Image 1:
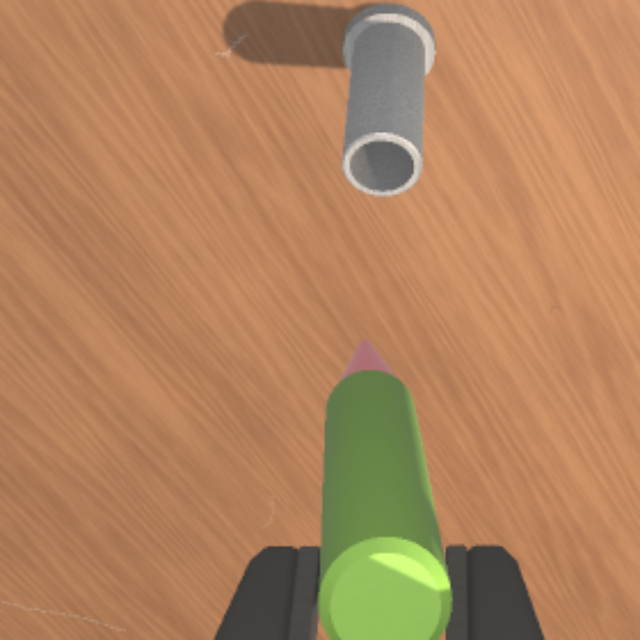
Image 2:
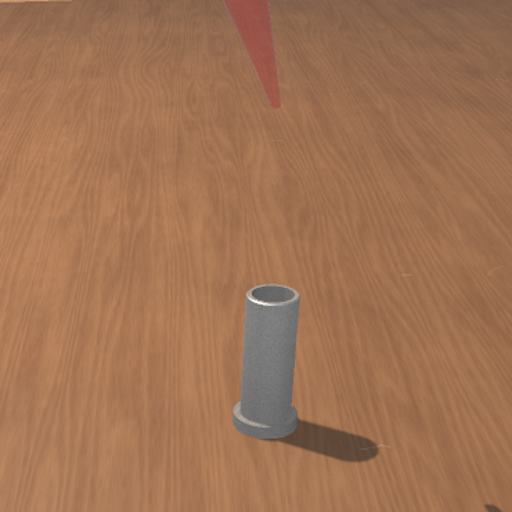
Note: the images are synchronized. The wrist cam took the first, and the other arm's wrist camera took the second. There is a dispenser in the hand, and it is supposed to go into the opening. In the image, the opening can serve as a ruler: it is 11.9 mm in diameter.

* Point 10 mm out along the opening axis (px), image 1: [379, 201]
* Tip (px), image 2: [276, 105]
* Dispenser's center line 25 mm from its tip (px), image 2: [254, 26]
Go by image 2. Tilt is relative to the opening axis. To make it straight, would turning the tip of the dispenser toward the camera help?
Yes
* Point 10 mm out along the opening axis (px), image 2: [275, 260]
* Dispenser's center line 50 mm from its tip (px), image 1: [372, 442]
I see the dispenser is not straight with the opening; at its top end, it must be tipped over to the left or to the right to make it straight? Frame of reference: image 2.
It must be tipped to the right.
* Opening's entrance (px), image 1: [382, 166]
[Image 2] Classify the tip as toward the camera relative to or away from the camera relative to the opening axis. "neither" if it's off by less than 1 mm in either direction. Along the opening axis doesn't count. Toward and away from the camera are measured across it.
Toward
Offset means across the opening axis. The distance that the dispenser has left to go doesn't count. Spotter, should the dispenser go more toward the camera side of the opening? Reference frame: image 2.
No
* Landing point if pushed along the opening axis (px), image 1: [379, 133]
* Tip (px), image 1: [365, 347]
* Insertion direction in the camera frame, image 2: [0.04, 0.88, 0.48]
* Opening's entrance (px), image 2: [273, 293]
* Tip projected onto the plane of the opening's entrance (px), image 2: [264, 303]
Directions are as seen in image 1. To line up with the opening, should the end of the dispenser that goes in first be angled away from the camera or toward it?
toward
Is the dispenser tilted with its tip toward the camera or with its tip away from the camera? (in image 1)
It's tilted 33° with its tip away from the camera.
